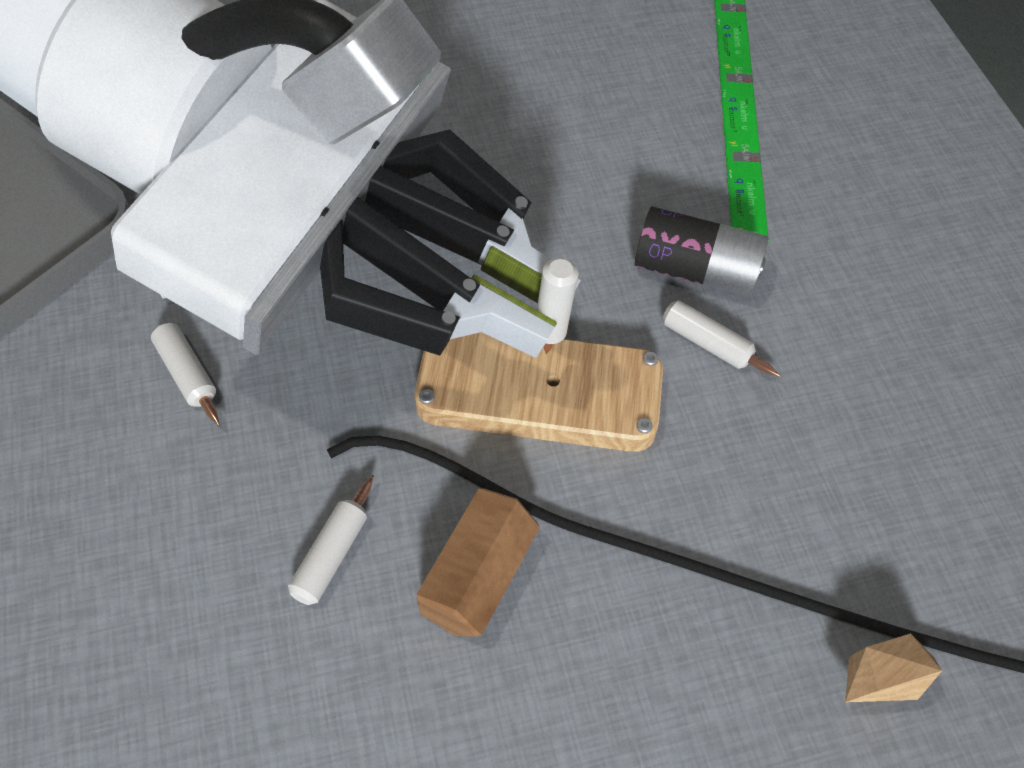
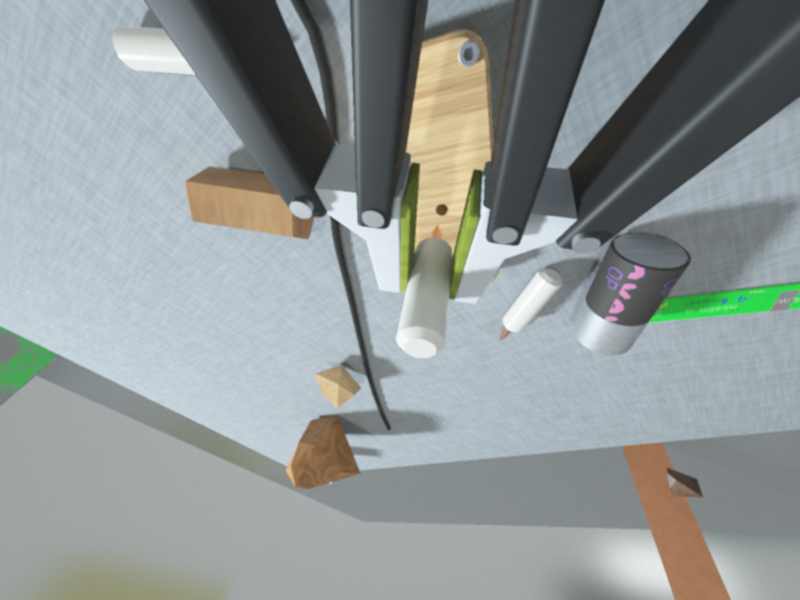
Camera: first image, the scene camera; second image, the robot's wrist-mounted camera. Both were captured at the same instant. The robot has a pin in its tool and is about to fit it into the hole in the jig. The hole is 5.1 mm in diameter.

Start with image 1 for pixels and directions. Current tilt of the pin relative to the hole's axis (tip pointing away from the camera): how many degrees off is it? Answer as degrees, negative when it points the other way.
1.1
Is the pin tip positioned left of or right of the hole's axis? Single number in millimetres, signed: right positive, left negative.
-3.5
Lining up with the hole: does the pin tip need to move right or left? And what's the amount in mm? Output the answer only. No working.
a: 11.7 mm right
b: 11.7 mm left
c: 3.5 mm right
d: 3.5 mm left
c
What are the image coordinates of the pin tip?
(546, 353)
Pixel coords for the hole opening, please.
(553, 380)
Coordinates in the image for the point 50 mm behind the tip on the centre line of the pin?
(560, 272)
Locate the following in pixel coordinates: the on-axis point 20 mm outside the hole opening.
(555, 352)
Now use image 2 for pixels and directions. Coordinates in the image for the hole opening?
(441, 210)
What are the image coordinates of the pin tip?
(437, 225)
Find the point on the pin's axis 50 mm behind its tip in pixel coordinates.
(420, 341)
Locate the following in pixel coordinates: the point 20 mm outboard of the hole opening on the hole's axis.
(438, 236)
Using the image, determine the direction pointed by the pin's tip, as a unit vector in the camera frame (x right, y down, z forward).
[0.16, -0.72, 0.67]
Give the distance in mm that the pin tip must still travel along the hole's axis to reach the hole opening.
18.2 mm
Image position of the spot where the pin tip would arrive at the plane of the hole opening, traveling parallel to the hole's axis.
(441, 201)
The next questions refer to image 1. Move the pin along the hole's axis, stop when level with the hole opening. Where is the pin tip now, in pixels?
(544, 379)
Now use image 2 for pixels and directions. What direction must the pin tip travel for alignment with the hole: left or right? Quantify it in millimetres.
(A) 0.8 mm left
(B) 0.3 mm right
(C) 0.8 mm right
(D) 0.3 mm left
C
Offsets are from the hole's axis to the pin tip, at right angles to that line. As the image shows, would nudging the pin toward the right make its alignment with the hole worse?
No
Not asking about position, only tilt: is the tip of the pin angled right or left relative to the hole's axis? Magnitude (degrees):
0.0°
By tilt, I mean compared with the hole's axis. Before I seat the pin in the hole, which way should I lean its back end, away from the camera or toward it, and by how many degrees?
Toward the camera, by 3.1 degrees.
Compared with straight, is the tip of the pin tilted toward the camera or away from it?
The tip is tilted 3.1° toward the camera.
